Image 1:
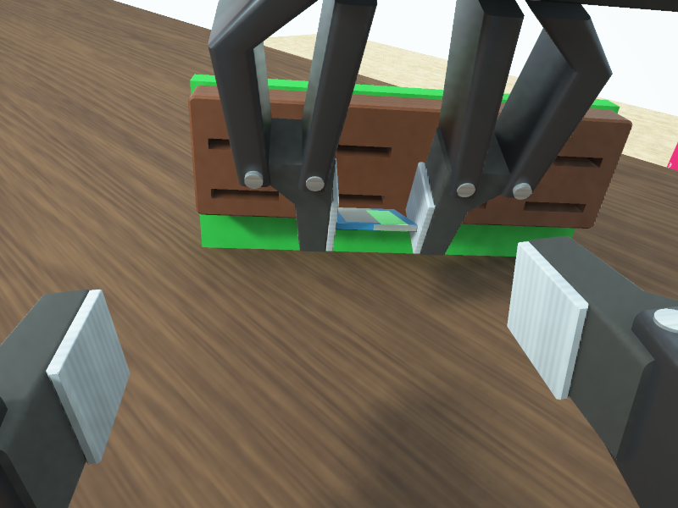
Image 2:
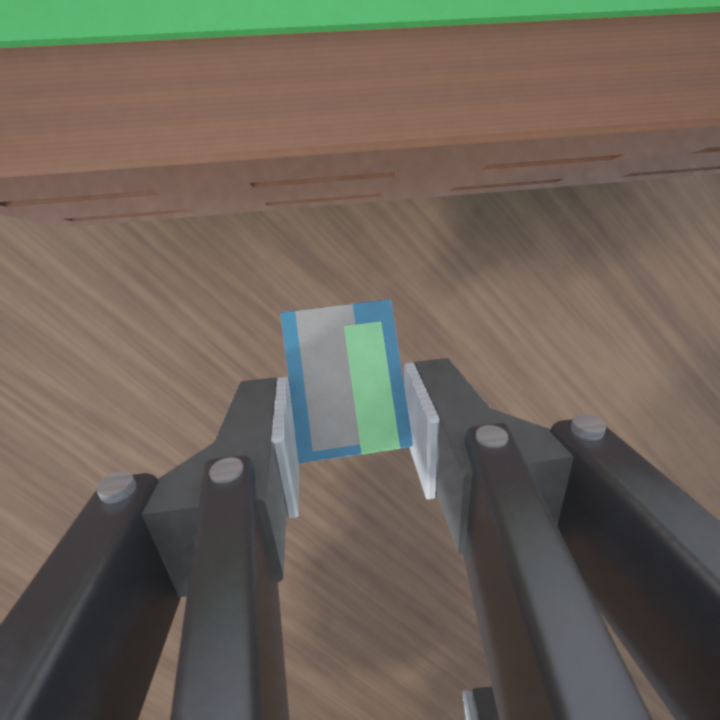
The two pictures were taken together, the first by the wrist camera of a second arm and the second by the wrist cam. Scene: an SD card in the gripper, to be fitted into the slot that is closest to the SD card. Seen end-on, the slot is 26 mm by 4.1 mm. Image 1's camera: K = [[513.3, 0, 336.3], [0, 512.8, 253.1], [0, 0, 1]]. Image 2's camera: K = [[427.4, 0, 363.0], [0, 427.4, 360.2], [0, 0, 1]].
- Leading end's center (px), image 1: (360, 211)
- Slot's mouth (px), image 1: (352, 199)
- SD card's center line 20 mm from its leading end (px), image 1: (369, 220)
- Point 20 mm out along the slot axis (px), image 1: (357, 223)
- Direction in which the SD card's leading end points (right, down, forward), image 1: [-0.11, -0.23, 0.97]
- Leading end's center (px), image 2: (336, 306)
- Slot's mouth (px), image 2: (324, 199)
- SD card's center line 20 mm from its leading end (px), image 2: (348, 397)
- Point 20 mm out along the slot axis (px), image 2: (333, 290)
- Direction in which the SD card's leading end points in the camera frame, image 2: [-0.14, -0.98, 0.12]
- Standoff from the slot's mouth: 23.4 mm
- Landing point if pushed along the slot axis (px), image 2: (324, 193)
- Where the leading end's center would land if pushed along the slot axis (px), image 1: (353, 183)
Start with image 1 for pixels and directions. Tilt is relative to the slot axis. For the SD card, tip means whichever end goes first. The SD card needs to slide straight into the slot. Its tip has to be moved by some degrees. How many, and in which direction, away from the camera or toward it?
18 degrees, toward the camera.
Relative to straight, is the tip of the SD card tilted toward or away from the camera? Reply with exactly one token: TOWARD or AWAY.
AWAY
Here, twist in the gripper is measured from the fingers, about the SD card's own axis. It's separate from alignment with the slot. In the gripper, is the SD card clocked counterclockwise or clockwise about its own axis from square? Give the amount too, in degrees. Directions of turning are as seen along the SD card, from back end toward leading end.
0°
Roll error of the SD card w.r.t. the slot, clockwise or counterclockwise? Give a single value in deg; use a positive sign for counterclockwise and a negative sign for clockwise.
0
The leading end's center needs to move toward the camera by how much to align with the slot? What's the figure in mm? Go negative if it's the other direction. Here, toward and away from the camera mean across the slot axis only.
-6.5
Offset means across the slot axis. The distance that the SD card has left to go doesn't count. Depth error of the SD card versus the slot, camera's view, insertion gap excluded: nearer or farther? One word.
nearer
